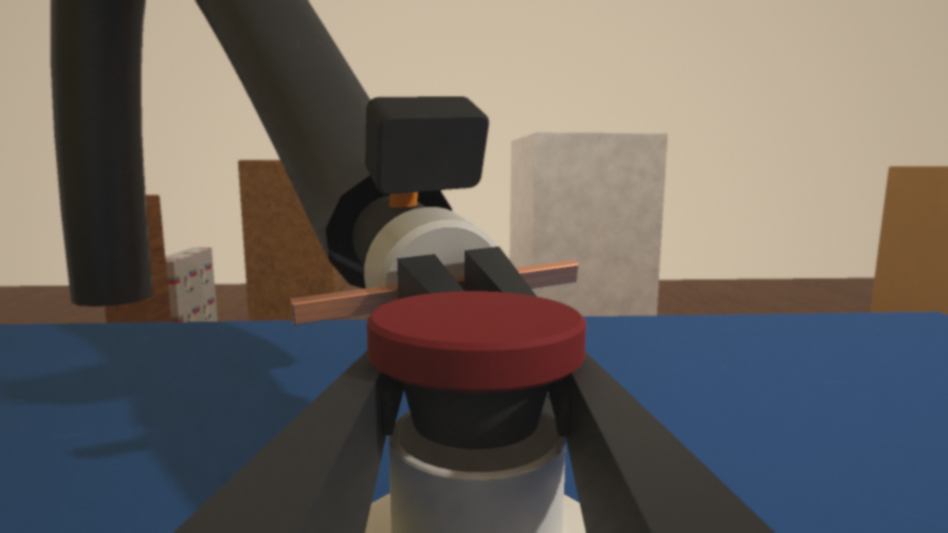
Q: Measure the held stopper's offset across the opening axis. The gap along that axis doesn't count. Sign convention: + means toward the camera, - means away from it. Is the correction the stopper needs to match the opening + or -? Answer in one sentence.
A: The correction is +.

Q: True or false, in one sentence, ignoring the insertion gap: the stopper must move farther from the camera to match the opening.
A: False, it must not move farther from the camera.
